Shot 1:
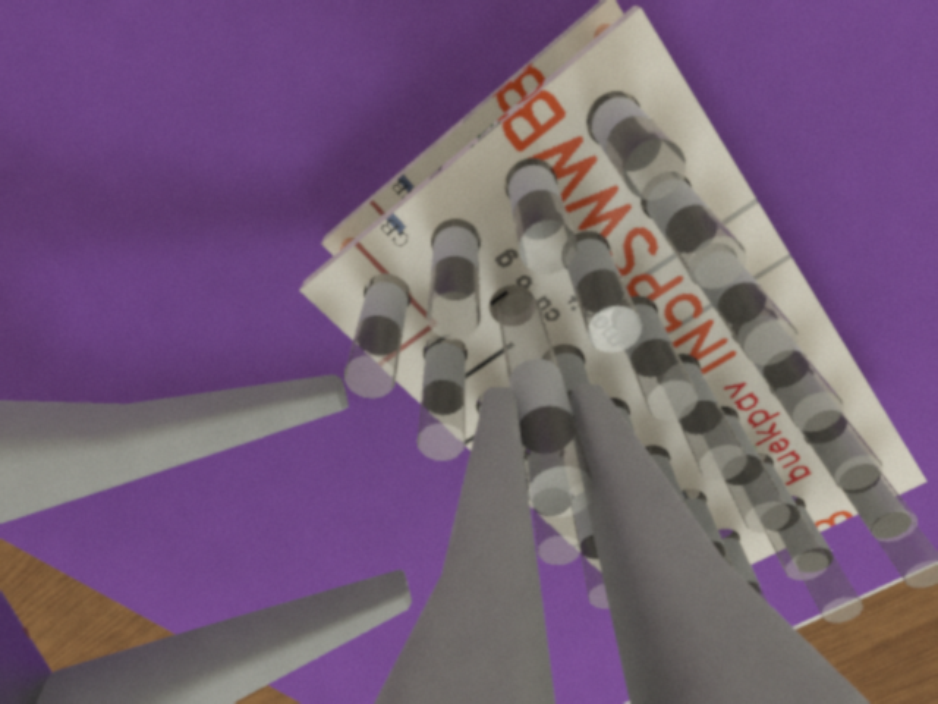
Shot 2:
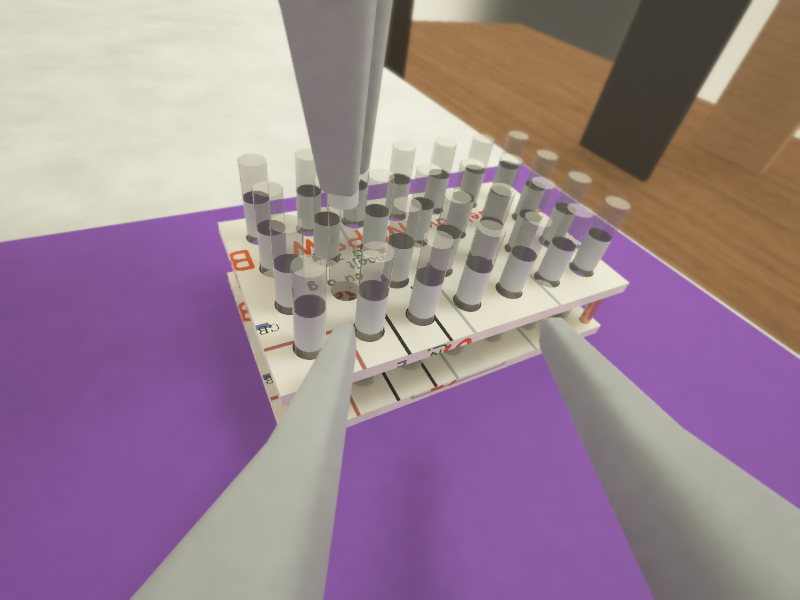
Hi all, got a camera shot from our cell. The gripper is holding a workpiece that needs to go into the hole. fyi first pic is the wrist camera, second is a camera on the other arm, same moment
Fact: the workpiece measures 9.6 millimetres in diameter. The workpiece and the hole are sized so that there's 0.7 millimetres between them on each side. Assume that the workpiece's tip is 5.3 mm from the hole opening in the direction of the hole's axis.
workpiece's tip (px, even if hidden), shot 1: (518, 310)
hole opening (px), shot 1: (512, 306)
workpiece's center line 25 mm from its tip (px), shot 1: (532, 367)
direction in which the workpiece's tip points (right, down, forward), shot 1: [-0.04, -0.49, 0.87]
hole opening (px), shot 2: (345, 290)
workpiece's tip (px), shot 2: (342, 277)
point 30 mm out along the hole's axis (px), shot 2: (350, 221)
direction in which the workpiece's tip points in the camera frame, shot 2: [-0.09, 0.75, 0.66]
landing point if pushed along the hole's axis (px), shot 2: (341, 287)
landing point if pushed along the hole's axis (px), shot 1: (517, 299)
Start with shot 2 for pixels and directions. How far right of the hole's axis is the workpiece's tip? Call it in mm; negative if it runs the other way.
-1.5
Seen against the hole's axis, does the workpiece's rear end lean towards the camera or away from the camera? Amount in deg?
2° away
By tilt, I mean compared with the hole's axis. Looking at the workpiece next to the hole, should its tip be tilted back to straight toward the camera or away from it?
Its tip should be tilted back away from the camera.
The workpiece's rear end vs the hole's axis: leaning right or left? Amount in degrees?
2° left
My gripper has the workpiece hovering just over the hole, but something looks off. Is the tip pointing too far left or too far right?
Too far right.
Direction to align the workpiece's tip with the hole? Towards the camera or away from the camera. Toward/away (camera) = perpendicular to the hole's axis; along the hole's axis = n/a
towards
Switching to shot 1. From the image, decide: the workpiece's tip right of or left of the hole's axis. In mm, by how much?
1.3 mm right
